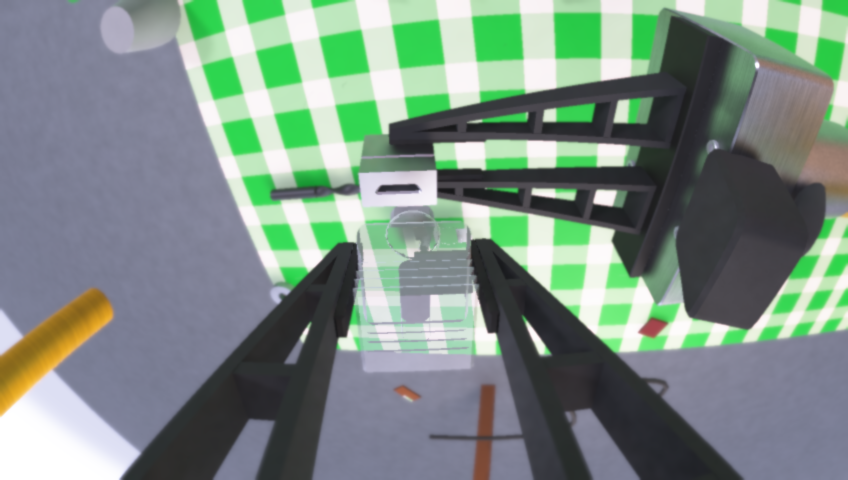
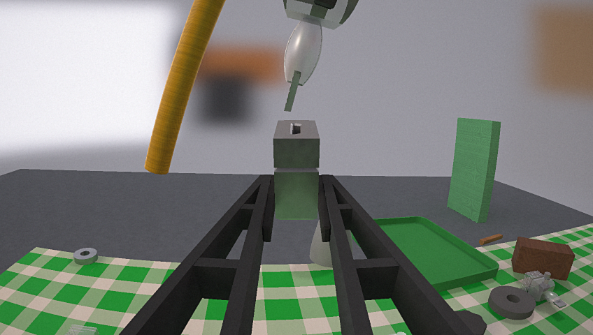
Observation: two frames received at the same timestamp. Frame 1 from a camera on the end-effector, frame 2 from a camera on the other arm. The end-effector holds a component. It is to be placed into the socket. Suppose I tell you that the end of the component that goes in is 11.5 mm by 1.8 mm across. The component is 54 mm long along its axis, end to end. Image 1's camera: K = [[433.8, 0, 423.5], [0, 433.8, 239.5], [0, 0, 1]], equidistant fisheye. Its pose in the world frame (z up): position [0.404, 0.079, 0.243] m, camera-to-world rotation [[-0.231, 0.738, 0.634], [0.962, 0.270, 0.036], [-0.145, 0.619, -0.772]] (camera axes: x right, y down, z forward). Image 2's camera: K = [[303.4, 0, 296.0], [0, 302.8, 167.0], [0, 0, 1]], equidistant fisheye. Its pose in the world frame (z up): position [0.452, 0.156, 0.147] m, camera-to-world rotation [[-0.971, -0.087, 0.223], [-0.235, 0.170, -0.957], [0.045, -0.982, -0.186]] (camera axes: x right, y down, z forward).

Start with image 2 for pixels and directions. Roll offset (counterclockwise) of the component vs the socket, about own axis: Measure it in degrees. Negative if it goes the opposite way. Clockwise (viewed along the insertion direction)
0
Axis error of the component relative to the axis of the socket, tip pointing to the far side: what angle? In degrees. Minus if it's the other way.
1
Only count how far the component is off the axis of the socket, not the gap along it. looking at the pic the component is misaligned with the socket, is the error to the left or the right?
to the left
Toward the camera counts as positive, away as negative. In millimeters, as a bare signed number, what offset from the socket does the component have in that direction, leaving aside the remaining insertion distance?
3.6
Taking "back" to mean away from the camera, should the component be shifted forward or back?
back
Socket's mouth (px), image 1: [398, 189]
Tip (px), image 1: [411, 209]
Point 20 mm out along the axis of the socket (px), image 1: [397, 235]
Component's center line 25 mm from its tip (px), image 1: [413, 252]
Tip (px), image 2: [288, 107]
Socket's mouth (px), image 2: [296, 128]
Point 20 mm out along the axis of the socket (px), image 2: [296, 56]
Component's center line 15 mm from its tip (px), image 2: [302, 53]
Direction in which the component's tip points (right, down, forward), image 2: [-0.26, 0.90, 0.36]
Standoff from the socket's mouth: 6.5 mm
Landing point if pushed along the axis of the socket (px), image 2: [288, 131]
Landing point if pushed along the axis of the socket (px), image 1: [411, 195]
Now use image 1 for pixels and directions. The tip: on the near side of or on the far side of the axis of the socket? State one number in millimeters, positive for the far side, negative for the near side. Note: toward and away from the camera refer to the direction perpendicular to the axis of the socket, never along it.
2.1
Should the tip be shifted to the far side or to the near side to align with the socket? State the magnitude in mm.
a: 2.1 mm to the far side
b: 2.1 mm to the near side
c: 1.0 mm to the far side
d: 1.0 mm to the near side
b
